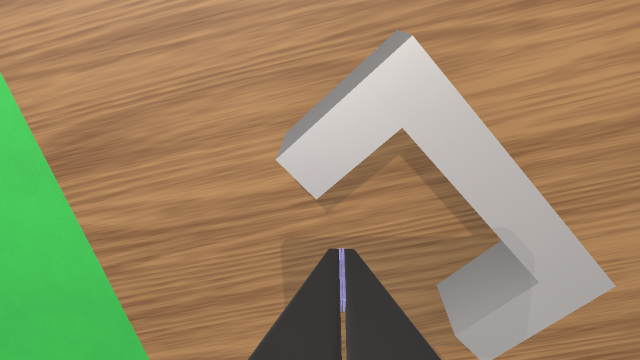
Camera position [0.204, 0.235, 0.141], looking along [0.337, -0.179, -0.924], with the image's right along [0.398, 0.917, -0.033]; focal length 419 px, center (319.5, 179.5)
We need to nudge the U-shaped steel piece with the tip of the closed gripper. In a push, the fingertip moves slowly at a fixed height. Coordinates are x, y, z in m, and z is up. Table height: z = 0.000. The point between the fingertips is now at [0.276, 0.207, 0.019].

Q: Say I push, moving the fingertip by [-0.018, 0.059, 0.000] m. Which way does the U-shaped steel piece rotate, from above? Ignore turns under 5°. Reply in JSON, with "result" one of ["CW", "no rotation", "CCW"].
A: {"result": "CW"}

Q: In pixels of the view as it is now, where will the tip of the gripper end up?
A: [501, 141]
